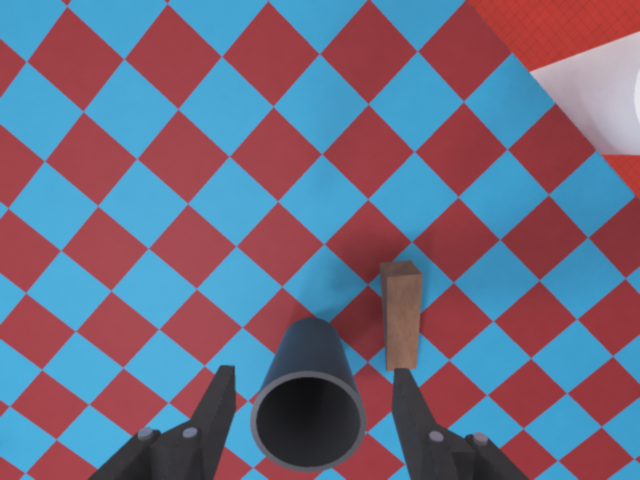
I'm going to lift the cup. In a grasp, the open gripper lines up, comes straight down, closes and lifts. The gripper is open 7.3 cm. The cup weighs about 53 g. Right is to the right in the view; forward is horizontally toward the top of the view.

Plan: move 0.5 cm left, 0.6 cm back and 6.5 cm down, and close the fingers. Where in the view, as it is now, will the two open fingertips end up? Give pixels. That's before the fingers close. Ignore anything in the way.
(249, 335) and (365, 337)

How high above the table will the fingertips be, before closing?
5.5 cm

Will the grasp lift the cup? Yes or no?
No
